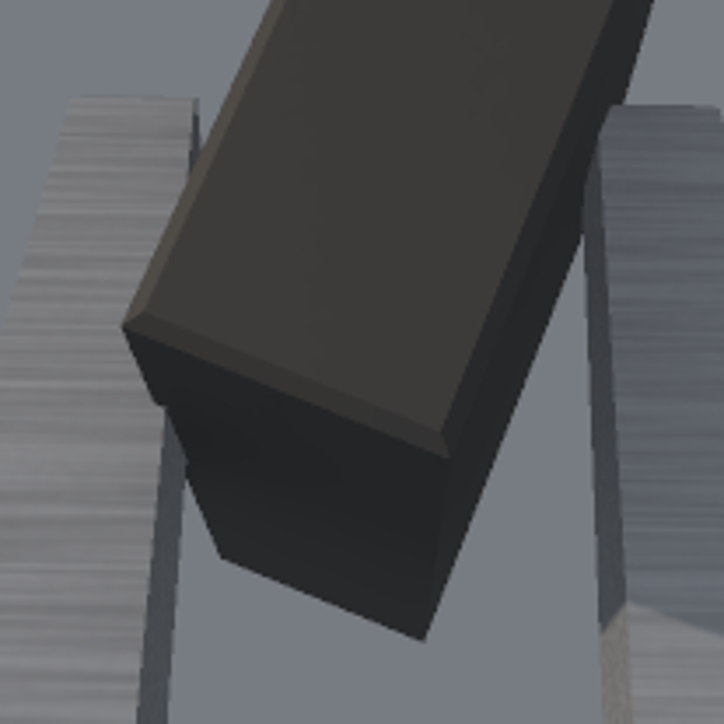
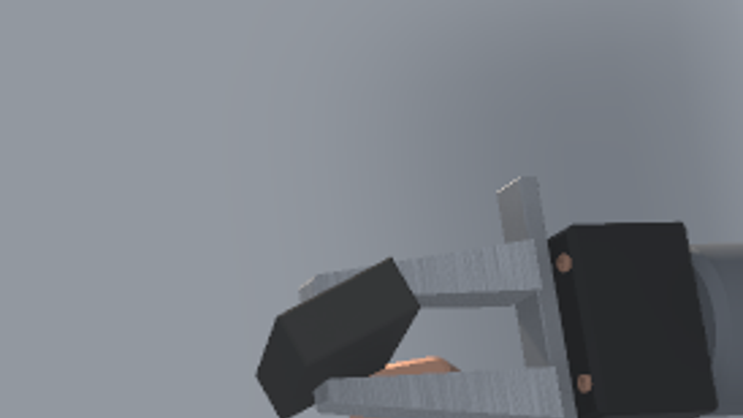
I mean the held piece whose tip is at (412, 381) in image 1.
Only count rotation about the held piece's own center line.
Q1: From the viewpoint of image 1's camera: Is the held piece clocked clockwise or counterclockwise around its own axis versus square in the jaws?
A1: Clockwise
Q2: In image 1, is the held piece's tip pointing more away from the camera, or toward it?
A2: Away
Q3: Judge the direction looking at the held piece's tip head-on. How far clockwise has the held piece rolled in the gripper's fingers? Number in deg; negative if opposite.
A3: -21
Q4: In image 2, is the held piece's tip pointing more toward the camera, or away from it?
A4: Toward
